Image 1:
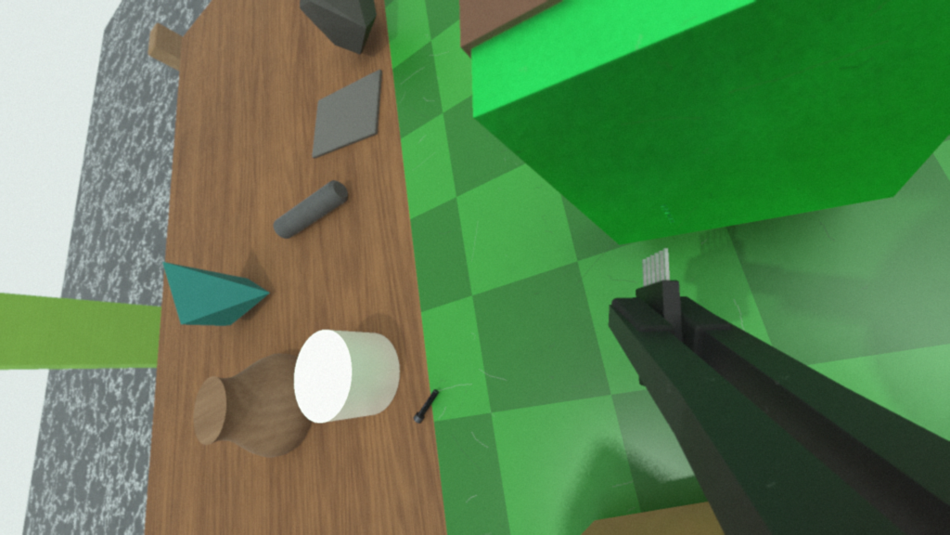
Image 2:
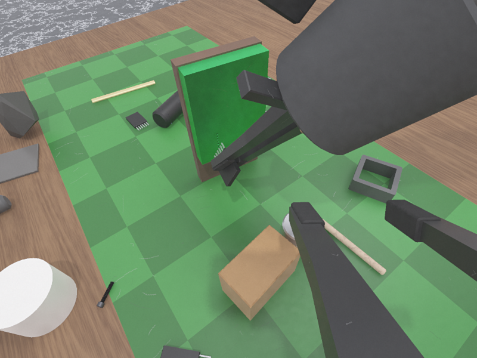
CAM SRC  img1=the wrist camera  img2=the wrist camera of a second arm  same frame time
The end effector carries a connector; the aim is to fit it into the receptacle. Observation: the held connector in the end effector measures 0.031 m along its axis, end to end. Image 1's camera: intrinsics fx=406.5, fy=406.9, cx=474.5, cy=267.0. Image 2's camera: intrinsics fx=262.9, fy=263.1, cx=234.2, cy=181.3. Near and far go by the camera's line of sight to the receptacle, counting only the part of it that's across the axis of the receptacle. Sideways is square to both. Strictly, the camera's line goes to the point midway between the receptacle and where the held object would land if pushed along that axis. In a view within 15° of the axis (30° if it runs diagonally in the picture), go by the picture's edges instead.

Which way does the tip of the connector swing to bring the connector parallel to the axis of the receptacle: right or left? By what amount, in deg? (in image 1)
left, 5 degrees

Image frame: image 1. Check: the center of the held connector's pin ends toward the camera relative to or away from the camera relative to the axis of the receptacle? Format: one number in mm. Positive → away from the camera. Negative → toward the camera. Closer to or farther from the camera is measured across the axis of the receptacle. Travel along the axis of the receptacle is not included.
0.6

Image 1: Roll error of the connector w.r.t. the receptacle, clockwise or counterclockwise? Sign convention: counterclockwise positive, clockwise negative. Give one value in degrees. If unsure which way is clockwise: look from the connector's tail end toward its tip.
-31

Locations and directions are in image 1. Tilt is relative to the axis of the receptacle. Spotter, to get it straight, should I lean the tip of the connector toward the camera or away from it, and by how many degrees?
Away from the camera, 2°

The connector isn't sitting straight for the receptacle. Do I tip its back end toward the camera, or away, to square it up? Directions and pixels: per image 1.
Toward
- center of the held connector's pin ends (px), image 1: (654, 254)
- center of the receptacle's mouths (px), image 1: (667, 214)
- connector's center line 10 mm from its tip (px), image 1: (655, 296)
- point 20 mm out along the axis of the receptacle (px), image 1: (680, 297)
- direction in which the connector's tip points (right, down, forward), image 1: [0.03, -0.99, 0.17]
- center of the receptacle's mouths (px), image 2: (218, 140)
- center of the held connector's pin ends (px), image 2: (218, 149)
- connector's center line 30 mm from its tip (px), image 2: (233, 178)
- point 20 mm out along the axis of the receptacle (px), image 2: (229, 156)
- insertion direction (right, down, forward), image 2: [-0.46, -0.68, 0.57]
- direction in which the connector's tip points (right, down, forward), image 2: [-0.38, -0.73, 0.57]
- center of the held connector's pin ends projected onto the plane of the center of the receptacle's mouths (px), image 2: (213, 142)
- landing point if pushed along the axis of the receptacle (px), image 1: (649, 217)
